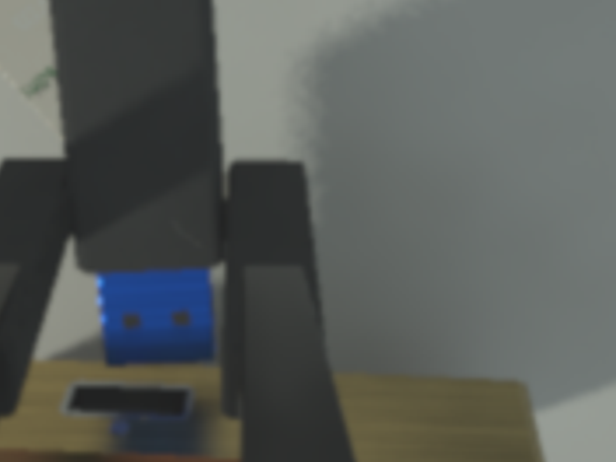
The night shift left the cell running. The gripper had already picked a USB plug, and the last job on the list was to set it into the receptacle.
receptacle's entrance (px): (128, 400)
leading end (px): (161, 354)
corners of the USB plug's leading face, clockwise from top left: (109, 346), (216, 341), (215, 363), (105, 368)
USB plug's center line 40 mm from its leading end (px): (133, 5)
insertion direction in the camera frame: [0.00, 0.96, 0.30]
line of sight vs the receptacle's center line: 56°
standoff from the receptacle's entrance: 3 mm
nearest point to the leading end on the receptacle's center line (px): (127, 376)
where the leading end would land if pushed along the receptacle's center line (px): (162, 378)
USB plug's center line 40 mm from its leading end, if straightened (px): (153, 6)
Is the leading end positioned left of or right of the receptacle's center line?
right
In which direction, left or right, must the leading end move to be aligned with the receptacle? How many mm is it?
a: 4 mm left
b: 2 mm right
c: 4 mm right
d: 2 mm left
a
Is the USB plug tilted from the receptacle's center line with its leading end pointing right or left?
right
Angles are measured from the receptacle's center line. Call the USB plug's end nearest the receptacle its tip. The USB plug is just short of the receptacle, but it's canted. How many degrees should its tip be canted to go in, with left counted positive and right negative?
+3°
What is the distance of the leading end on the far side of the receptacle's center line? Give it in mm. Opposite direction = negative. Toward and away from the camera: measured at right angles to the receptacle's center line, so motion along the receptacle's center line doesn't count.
4
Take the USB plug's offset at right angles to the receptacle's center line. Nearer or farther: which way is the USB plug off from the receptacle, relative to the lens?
Farther
